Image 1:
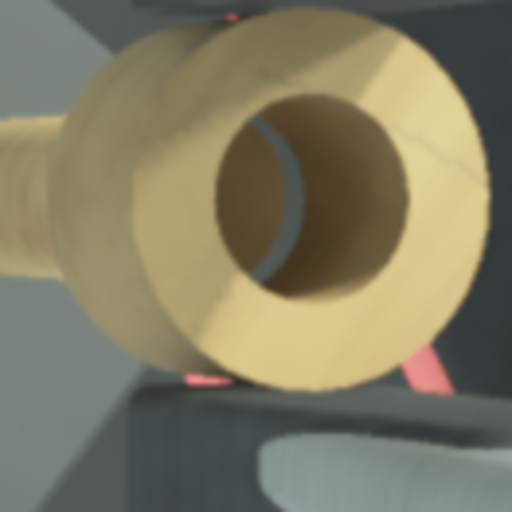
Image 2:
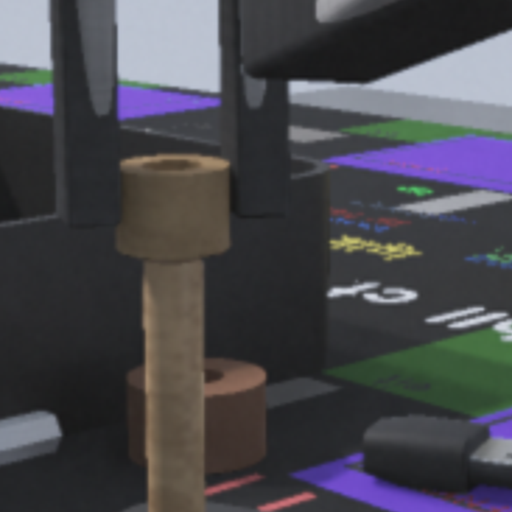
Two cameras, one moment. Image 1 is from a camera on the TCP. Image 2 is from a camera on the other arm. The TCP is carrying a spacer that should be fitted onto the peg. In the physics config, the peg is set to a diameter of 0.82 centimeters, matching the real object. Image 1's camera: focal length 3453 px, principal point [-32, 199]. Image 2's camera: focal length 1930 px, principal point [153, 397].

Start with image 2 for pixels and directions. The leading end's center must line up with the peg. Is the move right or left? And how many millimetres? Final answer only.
0.1 mm left
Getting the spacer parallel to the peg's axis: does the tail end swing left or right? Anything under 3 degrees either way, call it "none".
none
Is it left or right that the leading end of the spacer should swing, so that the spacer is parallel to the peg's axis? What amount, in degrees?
0.3 degrees left
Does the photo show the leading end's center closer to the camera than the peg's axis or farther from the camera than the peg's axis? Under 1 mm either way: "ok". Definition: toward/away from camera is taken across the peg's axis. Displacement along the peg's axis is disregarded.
ok
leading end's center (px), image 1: [213, 200]
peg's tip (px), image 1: [201, 197]
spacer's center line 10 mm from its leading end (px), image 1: [297, 198]
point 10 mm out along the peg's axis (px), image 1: [284, 197]
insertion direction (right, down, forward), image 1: [-0.29, 0.00, 0.96]
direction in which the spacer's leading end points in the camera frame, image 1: [-0.29, 0.01, 0.96]
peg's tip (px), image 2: [172, 257]
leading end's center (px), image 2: [173, 248]
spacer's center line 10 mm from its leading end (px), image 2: [171, 177]
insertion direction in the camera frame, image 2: [0.02, 0.96, 0.28]
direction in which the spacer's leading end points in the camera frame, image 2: [0.02, 0.96, 0.29]
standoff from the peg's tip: 1.4 mm
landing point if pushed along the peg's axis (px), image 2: [173, 257]
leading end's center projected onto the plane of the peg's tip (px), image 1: [202, 200]
